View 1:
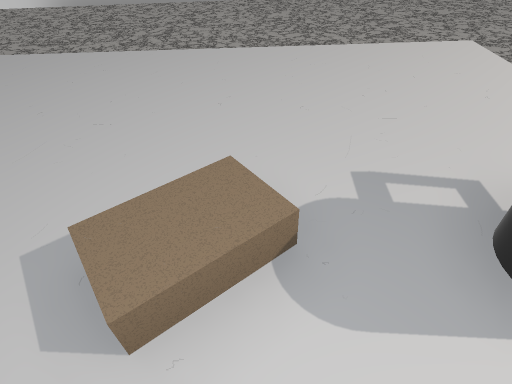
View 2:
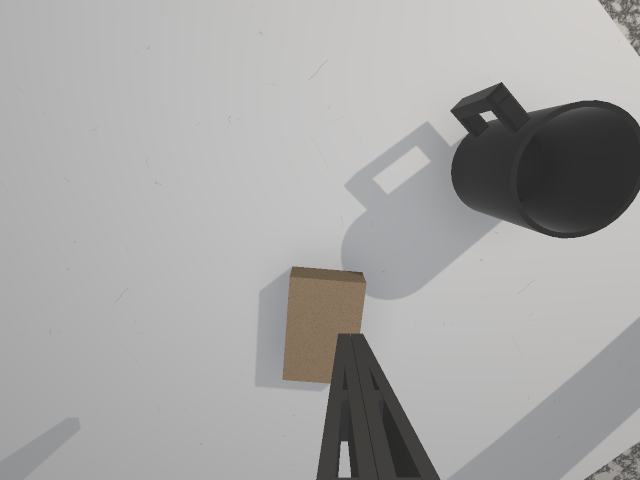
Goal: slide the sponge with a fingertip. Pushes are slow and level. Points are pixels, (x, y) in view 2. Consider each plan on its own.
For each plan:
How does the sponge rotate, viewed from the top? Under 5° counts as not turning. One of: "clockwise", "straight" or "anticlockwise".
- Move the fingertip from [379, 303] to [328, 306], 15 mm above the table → anticlockwise
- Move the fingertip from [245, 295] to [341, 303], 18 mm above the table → clockwise
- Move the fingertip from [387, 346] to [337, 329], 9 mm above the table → straight
